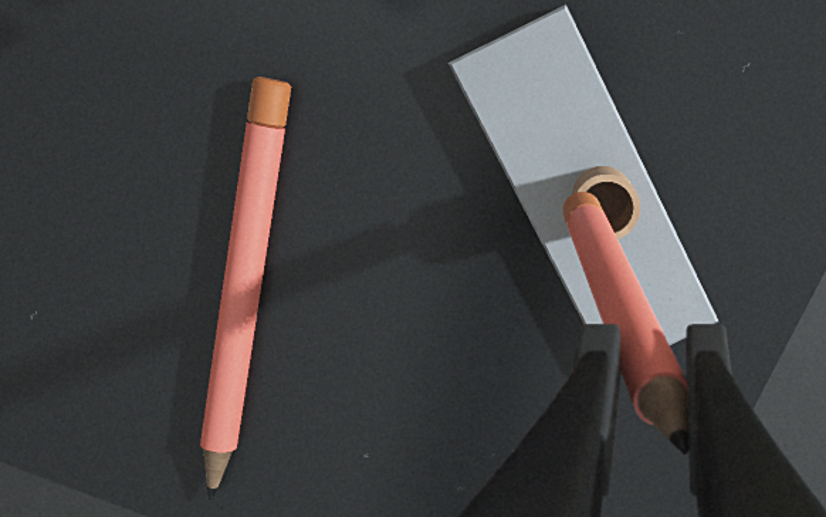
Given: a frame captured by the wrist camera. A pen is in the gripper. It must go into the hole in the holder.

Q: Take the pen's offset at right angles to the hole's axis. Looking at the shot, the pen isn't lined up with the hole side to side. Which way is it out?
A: Left

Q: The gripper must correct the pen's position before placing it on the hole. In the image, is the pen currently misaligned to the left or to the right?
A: To the left

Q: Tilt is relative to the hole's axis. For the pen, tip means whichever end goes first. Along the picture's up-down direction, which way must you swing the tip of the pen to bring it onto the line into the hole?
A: Downward

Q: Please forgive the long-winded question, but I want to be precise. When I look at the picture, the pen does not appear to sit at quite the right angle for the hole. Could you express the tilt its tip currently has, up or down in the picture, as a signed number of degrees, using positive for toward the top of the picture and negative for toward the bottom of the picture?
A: +9°

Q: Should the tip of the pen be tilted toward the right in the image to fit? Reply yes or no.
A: yes
